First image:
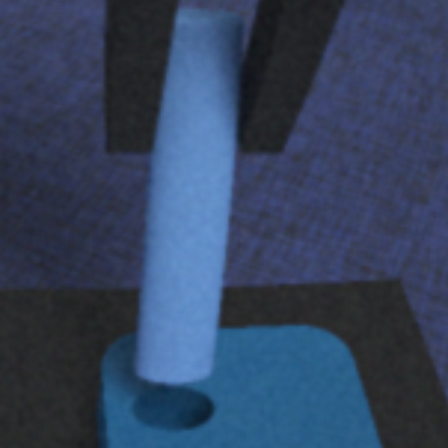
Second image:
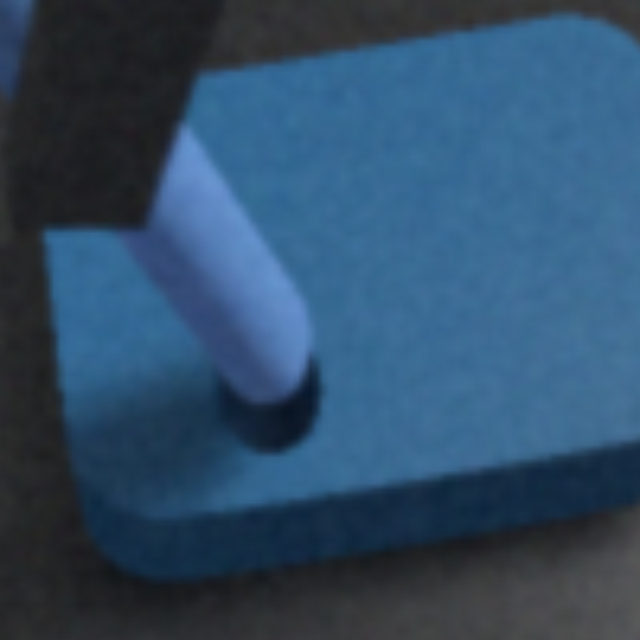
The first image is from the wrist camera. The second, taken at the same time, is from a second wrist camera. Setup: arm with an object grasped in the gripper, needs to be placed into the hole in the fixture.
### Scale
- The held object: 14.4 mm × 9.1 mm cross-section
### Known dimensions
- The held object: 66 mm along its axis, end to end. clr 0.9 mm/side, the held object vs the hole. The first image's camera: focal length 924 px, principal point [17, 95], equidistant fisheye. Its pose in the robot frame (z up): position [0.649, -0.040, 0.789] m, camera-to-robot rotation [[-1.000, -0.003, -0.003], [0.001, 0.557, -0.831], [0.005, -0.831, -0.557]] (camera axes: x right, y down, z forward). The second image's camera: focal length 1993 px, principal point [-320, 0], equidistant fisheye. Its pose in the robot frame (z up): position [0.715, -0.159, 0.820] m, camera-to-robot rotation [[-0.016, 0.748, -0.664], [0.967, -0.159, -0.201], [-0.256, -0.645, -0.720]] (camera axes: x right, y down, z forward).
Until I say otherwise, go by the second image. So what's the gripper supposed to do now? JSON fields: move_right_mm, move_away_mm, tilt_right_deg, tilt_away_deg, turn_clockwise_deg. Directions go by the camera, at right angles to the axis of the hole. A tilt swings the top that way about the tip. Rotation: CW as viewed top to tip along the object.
{"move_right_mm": -0.1, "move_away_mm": 1.4, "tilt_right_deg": 18, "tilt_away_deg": 2, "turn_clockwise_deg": 0}
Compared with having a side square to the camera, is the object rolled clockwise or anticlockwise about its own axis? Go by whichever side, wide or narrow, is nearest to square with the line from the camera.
clockwise
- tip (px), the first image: [172, 373]
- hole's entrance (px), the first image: [173, 408]
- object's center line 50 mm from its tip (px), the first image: [195, 111]
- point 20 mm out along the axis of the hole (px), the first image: [187, 340]
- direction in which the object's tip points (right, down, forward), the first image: [-0.01, 0.96, 0.28]
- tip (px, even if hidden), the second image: [266, 340]
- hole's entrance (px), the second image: [266, 383]
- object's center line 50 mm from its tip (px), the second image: [50, 44]
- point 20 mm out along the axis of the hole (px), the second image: [262, 274]
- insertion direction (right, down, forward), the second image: [0.26, 0.64, 0.72]
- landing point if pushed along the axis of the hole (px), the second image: [267, 395]
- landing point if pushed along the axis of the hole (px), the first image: [166, 408]
